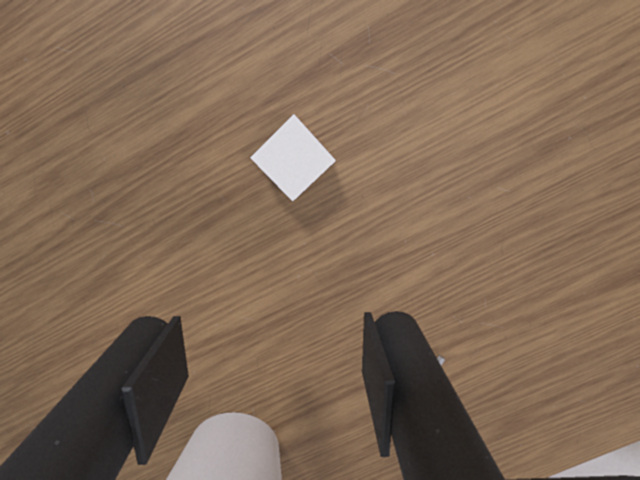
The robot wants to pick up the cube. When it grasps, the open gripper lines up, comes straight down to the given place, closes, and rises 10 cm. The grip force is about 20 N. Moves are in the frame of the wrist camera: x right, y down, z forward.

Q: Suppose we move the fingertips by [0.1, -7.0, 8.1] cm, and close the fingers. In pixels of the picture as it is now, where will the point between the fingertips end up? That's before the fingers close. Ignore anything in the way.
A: [296, 158]

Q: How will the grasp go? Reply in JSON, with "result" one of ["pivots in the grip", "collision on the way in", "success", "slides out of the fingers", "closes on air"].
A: {"result": "success"}
